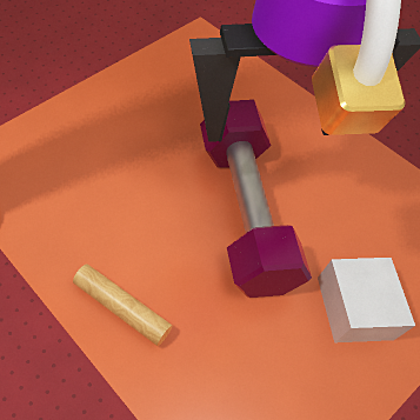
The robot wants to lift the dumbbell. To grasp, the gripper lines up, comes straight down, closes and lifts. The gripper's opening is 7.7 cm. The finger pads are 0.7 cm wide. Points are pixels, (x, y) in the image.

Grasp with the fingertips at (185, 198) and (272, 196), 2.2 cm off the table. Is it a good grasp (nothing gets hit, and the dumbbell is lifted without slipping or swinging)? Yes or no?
Yes
